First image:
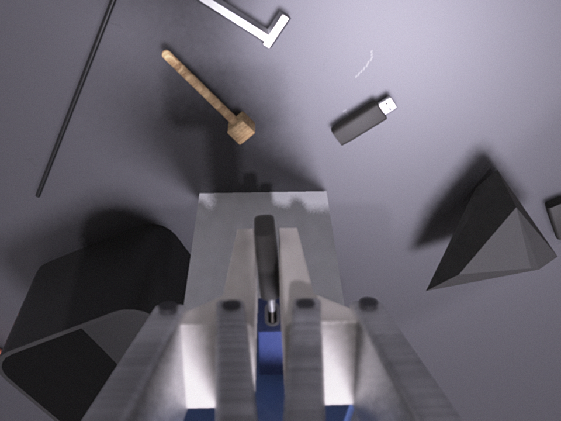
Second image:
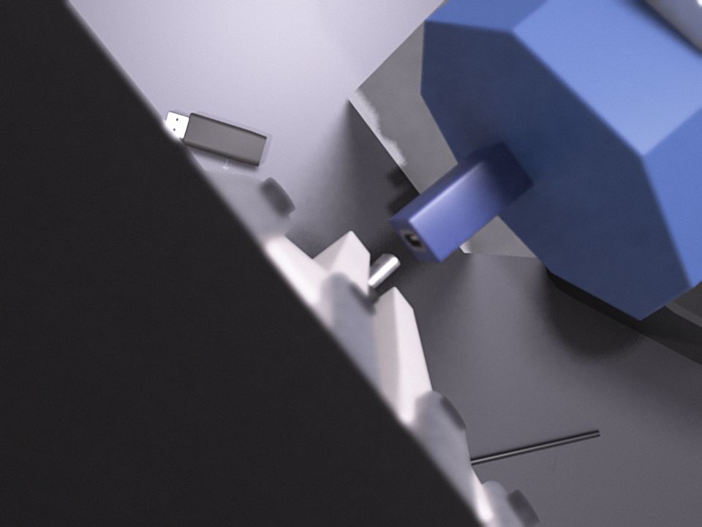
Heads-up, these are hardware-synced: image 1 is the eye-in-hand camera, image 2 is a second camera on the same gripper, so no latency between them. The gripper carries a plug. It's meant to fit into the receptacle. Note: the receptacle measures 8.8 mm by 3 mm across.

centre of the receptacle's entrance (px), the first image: (272, 314)
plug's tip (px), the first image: (271, 303)
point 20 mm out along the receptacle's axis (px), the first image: (271, 271)
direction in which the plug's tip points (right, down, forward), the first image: [0.06, 0.80, 0.60]
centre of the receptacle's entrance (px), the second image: (413, 240)
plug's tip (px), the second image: (392, 258)
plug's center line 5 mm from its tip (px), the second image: (372, 276)
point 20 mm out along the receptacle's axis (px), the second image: (330, 308)
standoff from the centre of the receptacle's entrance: 5.1 mm
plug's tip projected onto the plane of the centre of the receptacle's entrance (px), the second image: (413, 241)
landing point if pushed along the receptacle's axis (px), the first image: (271, 314)

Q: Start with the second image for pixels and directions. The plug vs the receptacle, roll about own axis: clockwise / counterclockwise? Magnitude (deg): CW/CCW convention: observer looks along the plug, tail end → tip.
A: 0°

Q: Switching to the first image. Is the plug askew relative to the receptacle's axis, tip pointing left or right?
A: right

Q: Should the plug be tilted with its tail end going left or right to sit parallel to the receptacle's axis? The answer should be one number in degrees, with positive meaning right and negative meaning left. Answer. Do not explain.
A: 3
